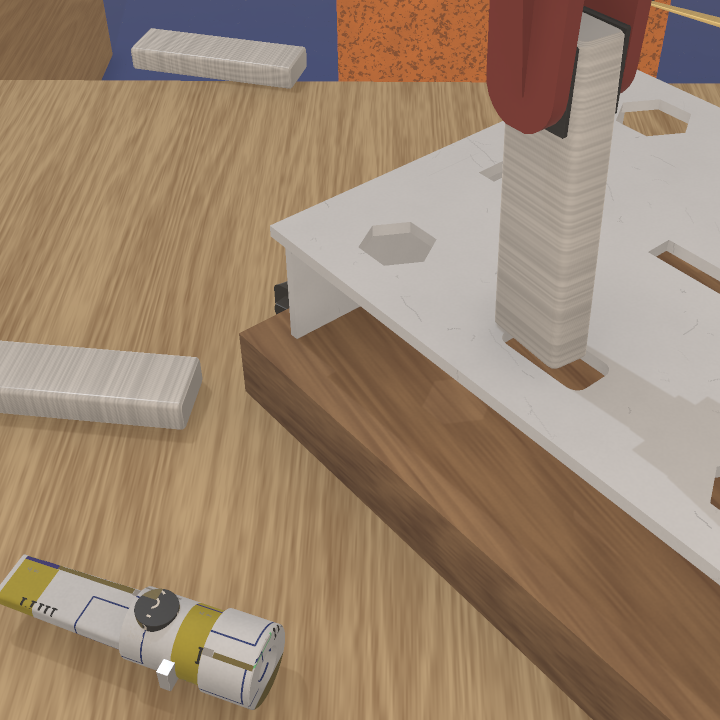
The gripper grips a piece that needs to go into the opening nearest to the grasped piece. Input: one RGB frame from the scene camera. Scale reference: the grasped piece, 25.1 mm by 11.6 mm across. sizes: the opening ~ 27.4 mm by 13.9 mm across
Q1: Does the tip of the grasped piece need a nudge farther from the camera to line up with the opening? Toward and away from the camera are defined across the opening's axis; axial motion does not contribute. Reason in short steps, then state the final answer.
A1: Leading end at (539, 338), opening at (554, 353)
Gap along the axis ≈ 0.9 mm
Pushed straight in, it lands at (538, 341)
Its miss has a component of 9.3 px farther from the camera
Scale that way ≈ 2.58 px/mm
Offset = 9.3 / 2.58 = 3.6 mm
=> no
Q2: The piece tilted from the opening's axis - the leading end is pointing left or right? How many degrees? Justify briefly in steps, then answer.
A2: Leading end at (539, 338)
50 mm back along its center line: (554, 163)
If it were straight, that would be at (562, 168)
The difference has a component of 9.2 px left
At about 4.54 px/mm, that's 9.2 / 4.54 = 2.0 mm
Its top leans asin(2.0 / 50) = 2° that way, so its leading end points right
=> right, 2°
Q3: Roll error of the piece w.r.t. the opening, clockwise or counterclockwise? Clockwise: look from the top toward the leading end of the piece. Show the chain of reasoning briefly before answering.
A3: Across its leading end, its midline runs from (523, 345) to (554, 332)
Matched to the opening, that would run from (525, 346) to (552, 331)
So it's rolled about 8° clockwise
=> clockwise
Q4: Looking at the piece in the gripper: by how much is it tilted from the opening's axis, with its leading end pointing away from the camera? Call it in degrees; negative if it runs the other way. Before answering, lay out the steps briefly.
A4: If it were straight, the piece would be seen about 50° from end-on
It's seen about 52° from end-on
Its top leans 52 - 50 = 2° farther from the camera, so its leading end points closer to the camera
=> -2
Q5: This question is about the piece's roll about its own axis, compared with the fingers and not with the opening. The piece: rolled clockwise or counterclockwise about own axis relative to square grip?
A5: clockwise
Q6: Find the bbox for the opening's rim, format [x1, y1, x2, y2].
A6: [496, 315, 614, 394]
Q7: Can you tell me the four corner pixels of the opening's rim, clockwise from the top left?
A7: (496, 337), (534, 315), (614, 369), (576, 394)
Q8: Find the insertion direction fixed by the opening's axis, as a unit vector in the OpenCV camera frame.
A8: [0.01, 0.74, 0.67]
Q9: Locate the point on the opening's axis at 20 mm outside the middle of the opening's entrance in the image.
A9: (564, 290)
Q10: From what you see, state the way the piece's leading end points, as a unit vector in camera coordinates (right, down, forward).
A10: [0.04, 0.78, 0.63]
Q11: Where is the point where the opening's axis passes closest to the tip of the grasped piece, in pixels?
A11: (555, 350)
